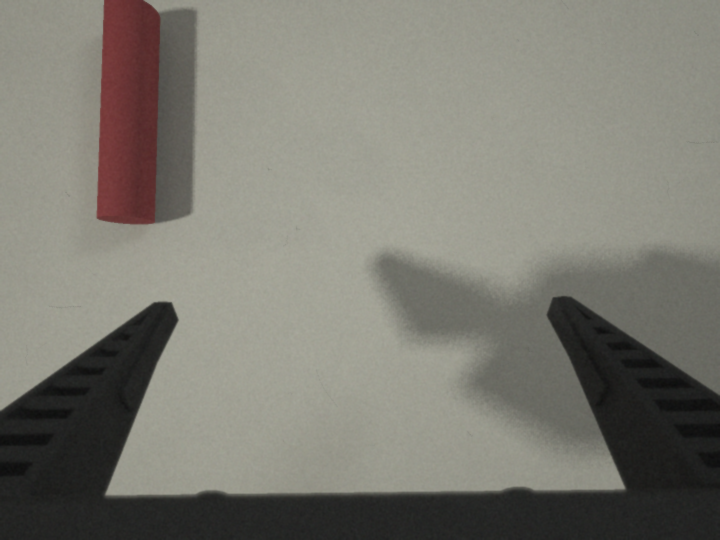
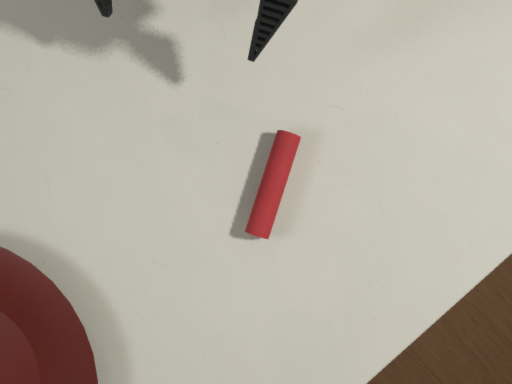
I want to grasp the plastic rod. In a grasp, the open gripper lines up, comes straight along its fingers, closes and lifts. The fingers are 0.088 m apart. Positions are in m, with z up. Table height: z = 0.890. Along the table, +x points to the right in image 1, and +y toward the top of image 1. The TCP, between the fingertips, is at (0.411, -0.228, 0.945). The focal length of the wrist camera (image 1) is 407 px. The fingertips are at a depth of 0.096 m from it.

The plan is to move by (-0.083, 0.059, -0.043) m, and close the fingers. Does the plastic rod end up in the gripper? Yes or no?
Yes
